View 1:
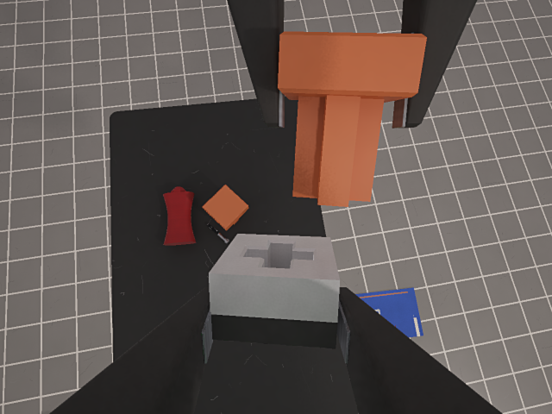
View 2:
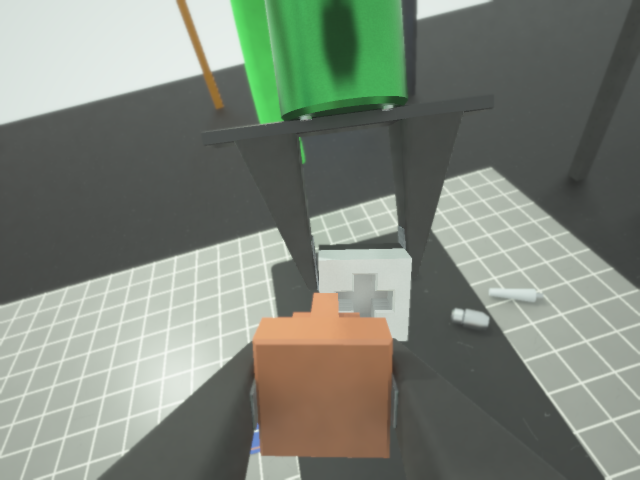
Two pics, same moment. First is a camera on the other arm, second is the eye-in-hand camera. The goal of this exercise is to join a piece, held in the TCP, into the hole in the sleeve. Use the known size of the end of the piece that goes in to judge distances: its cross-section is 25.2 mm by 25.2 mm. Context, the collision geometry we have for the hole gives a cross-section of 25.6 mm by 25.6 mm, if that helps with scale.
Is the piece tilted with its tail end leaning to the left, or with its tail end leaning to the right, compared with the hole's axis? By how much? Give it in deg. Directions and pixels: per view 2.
left, 2°
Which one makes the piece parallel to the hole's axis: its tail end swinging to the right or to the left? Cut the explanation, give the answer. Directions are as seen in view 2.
right
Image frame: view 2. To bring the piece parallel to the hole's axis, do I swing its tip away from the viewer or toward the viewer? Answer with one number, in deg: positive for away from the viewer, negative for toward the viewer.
-4
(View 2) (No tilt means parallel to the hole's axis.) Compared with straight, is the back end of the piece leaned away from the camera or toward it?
Toward the camera
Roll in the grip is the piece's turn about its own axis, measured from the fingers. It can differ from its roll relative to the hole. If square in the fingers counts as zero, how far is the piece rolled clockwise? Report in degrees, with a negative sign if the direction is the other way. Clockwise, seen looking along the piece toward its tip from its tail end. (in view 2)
0
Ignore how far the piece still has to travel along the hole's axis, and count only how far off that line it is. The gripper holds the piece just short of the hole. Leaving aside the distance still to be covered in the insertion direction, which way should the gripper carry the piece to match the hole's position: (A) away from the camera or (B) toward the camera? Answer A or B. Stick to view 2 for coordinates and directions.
A
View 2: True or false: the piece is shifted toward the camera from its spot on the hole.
True
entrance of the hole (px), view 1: (278, 252)
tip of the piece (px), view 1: (330, 195)
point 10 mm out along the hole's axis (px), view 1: (279, 226)
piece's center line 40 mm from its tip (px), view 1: (342, 68)
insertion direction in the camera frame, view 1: [-0.01, 0.97, 0.22]
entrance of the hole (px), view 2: (364, 301)
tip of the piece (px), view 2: (326, 323)
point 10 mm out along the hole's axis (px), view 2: (367, 312)
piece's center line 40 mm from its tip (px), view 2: (323, 389)
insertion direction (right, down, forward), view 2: [0.00, -0.28, 0.96]
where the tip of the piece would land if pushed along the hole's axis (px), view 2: (325, 298)
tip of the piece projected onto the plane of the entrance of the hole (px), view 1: (327, 256)
